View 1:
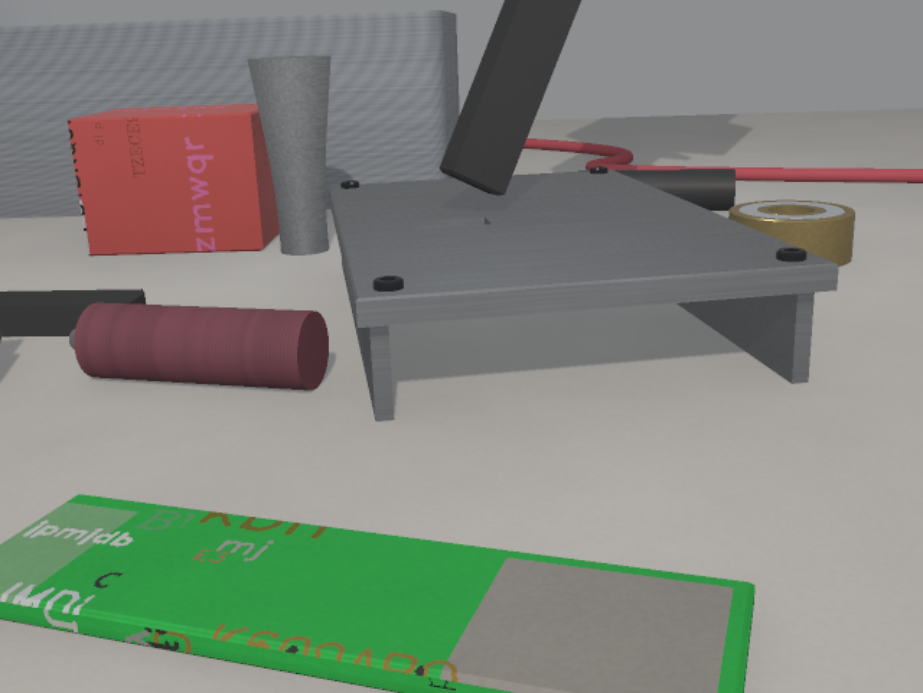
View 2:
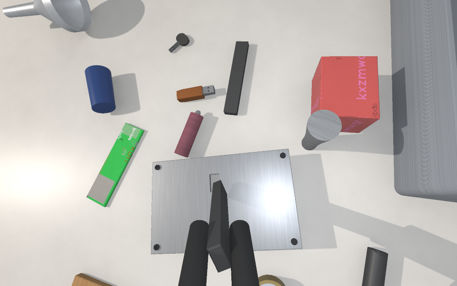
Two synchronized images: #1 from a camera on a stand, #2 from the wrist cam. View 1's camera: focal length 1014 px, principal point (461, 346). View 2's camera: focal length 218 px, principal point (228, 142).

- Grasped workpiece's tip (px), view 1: (470, 184)
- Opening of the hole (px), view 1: (452, 222)
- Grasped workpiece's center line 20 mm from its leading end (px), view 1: (505, 95)
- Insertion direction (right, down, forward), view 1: [0.04, 0.95, 0.30]
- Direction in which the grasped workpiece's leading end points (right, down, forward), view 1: [-0.37, 0.93, 0.06]
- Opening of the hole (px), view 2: (214, 182)
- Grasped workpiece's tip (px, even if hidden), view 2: (220, 188)
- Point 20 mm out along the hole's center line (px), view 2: (208, 181)
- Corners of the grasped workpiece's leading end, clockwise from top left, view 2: (214, 183), (220, 180), (226, 193), (219, 195)
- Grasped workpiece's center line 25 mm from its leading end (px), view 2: (219, 202)
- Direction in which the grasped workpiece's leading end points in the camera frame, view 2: [-0.03, -0.19, 0.98]
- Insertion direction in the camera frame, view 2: [0.16, 0.23, 0.96]
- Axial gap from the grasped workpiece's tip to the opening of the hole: 7 mm
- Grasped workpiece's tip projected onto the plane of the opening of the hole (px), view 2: (221, 188)
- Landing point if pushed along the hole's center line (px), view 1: (471, 216)
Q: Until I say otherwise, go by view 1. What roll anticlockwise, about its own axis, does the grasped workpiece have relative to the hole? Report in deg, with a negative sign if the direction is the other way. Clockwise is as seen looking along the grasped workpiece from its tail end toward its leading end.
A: 17
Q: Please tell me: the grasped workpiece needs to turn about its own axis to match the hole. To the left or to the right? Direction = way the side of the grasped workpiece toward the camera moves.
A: Left
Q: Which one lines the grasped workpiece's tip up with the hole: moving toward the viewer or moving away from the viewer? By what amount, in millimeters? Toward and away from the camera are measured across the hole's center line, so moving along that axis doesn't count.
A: 7 mm toward
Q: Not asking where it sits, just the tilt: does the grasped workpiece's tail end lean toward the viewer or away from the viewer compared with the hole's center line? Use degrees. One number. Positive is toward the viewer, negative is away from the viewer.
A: -13
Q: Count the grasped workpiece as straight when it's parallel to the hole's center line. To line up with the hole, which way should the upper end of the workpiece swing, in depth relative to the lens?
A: Toward the lens
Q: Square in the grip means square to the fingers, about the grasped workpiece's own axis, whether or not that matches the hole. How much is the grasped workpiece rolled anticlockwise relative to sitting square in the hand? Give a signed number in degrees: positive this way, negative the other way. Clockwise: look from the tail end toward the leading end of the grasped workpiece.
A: 24
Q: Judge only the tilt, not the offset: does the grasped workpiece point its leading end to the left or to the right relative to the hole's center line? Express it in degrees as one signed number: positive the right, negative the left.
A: -24
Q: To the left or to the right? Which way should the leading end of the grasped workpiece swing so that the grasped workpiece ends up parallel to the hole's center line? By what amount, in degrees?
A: 24° right
